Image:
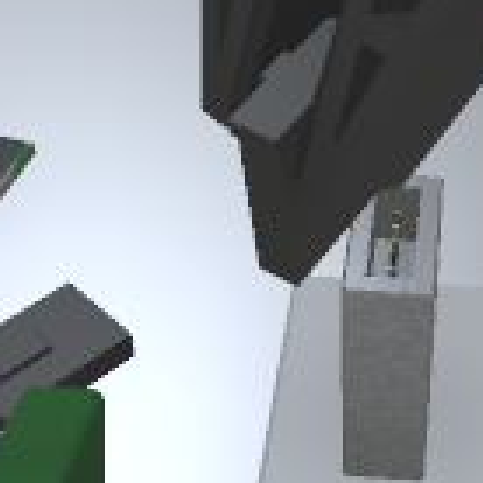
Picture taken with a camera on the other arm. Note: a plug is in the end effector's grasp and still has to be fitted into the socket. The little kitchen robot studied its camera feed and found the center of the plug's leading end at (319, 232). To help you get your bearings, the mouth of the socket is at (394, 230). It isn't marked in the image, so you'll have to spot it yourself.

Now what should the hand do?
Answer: Swing the plug's top 3 degrees right and 6 degrees away from the camera, pivoting on its bottom. Turn it 28 degrees counterclockwise, as seen from its top. Move the plug 8.6 mm right and 11.1 mm away from the camera. Then slide it straight in.

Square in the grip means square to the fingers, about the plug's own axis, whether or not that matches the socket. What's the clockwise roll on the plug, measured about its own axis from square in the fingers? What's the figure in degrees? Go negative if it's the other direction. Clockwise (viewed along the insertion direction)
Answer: -13
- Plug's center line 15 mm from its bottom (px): (309, 135)
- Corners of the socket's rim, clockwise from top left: (377, 184), (421, 187), (413, 278), (365, 275)
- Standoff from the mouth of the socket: 10.1 mm
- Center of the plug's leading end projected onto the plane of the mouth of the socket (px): (321, 296)
